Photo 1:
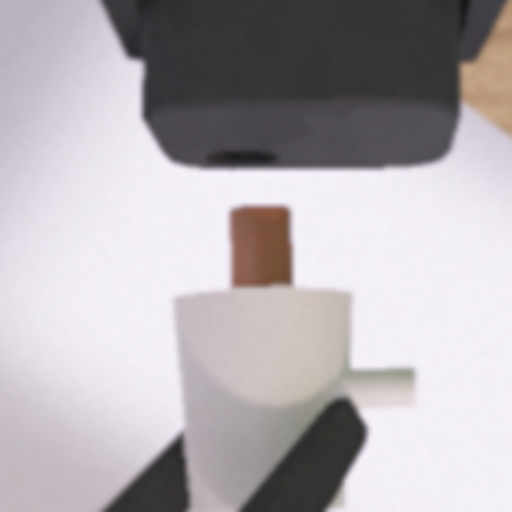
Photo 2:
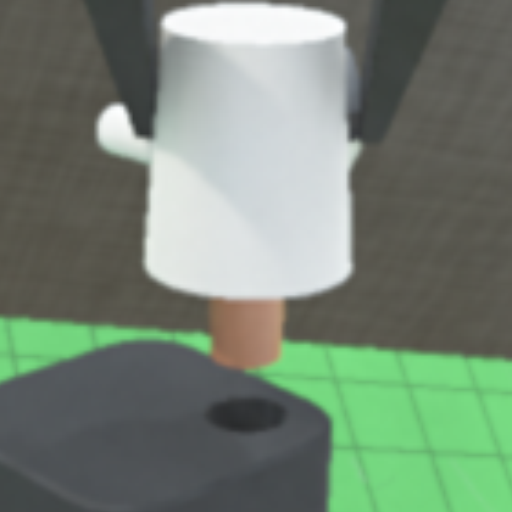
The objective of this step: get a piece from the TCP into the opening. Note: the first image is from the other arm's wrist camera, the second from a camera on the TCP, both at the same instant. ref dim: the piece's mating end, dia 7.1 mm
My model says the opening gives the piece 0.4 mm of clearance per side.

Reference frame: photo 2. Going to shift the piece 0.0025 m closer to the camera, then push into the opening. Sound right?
No. Tilt the piece's tail end 2.1° closer to the camera, pivoting on its tip. Then make that move, and guide it straight in.
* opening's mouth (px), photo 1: (242, 158)
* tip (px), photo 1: (260, 208)
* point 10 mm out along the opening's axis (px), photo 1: (241, 249)
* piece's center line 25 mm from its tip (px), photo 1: (266, 436)
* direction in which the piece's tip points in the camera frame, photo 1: [-0.03, -1.00, 0.08]
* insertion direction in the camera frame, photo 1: [0.00, -1.00, 0.10]
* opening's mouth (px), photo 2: (245, 414)
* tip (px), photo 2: (245, 355)
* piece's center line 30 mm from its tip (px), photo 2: (252, 55)
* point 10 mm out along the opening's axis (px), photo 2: (248, 321)
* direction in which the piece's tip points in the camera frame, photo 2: [-0.02, 0.91, 0.42]
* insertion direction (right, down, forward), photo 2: [-0.03, 0.89, 0.45]
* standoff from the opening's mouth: 0.0053 m
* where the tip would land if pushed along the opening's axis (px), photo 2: (244, 403)
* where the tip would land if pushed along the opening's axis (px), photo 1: (259, 161)

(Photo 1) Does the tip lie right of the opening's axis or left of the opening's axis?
right
